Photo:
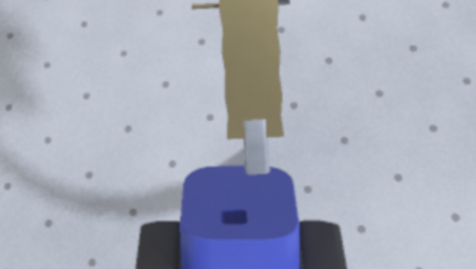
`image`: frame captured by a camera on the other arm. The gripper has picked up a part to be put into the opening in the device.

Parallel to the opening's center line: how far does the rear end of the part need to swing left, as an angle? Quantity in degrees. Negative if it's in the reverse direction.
-1.9

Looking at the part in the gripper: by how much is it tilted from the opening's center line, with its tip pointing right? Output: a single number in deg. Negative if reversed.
1.9

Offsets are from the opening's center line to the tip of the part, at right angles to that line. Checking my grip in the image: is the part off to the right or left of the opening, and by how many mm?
Right, 4 mm

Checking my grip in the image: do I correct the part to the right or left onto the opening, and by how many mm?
Left, 4 mm

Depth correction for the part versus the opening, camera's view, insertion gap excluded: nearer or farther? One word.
farther

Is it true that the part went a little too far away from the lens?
No

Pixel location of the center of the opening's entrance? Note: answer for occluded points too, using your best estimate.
(234, 216)

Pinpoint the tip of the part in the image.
(257, 168)

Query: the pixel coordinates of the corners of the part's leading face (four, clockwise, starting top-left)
(244, 163), (268, 161), (269, 173), (245, 174)

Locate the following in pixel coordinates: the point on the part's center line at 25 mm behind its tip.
(248, 14)

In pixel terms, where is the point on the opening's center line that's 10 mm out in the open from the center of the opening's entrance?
(232, 161)

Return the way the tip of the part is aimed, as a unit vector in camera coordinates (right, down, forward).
[0.07, 0.96, 0.26]

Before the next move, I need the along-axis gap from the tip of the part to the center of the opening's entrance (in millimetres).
11 mm

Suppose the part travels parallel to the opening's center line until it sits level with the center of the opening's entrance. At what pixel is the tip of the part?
(258, 228)
